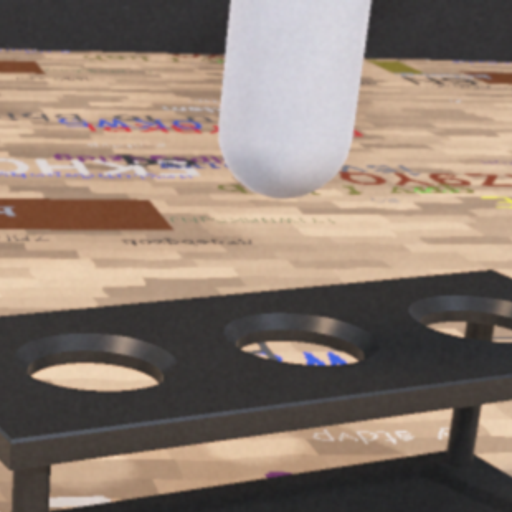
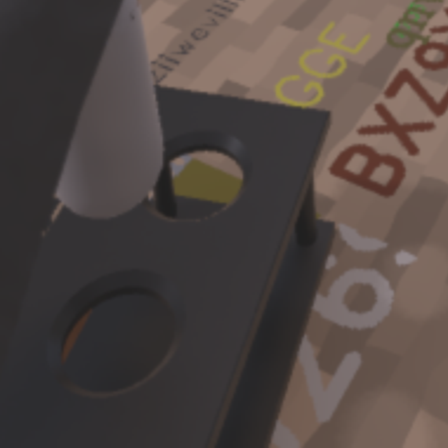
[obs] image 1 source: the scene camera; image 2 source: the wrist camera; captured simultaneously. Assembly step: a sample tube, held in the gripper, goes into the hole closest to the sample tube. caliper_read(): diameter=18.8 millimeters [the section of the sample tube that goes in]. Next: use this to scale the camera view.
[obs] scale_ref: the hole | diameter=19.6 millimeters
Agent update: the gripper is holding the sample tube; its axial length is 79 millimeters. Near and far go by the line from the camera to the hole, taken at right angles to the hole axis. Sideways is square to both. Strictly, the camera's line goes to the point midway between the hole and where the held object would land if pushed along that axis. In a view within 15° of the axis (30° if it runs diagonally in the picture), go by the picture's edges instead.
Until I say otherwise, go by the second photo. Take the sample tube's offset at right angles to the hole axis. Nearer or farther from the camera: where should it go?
nearer
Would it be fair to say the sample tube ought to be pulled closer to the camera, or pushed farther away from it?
pulled
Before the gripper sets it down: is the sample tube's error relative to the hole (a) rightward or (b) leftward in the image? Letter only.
a
